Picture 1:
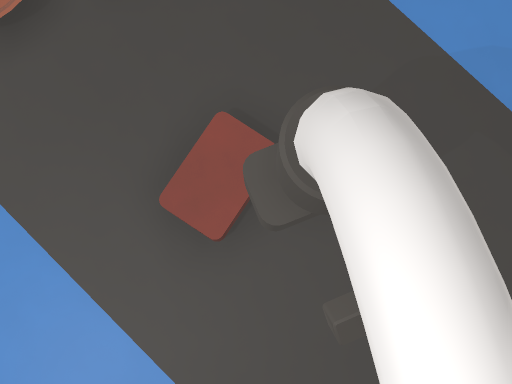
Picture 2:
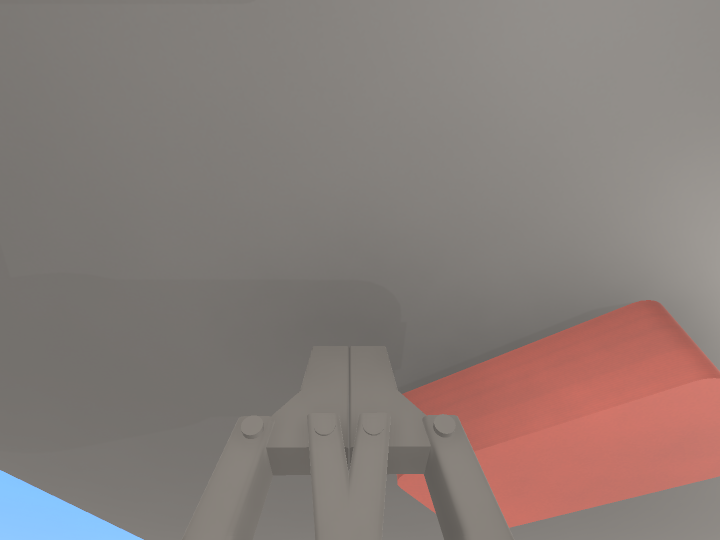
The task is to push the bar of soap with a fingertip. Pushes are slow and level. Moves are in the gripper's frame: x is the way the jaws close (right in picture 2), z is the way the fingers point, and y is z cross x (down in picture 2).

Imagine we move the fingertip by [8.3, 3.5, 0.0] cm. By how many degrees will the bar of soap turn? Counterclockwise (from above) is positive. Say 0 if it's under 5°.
-35
